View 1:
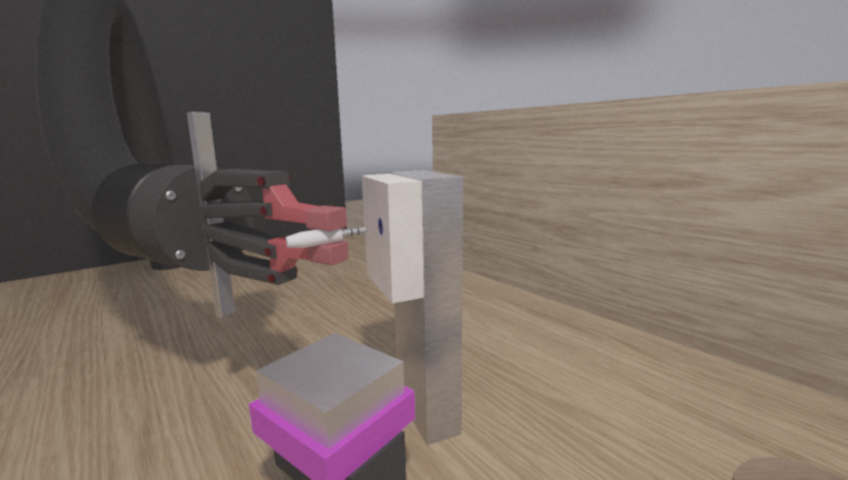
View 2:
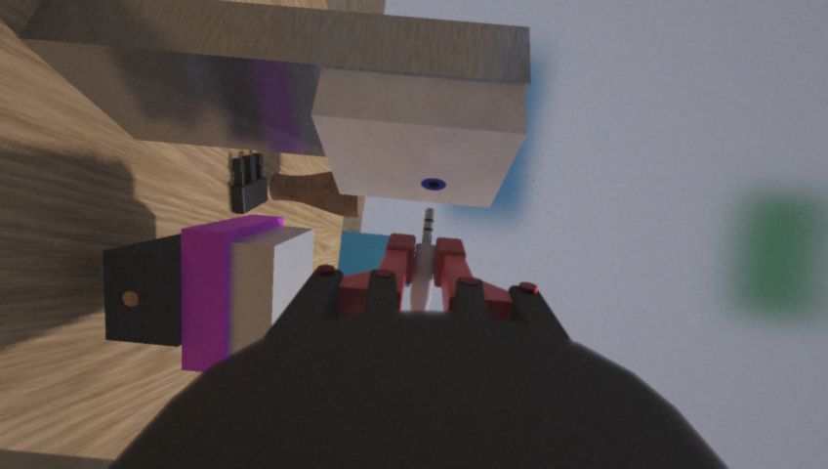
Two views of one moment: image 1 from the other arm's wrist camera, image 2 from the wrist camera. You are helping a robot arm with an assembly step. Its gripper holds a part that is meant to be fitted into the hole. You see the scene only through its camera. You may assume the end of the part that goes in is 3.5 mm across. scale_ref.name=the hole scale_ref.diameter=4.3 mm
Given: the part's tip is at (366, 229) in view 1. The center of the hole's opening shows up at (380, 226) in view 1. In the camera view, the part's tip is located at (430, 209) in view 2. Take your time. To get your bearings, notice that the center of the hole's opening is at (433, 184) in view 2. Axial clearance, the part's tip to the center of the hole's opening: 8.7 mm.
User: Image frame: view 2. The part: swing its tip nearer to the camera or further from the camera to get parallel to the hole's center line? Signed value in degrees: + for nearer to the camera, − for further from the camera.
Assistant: -6
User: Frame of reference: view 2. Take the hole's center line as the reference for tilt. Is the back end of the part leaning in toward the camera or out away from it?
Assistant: away
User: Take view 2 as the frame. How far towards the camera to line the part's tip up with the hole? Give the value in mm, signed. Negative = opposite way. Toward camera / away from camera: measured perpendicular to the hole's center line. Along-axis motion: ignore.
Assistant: 3.0
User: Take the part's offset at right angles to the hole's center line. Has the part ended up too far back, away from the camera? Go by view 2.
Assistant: Yes
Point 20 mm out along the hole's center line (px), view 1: (343, 230)
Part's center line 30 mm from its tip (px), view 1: (307, 239)
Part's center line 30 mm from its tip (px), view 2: (421, 289)
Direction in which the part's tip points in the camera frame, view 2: [0.12, -0.96, 0.25]
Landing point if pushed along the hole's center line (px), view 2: (432, 188)
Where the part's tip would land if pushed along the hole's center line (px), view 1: (382, 228)
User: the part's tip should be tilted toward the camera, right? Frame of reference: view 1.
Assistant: yes
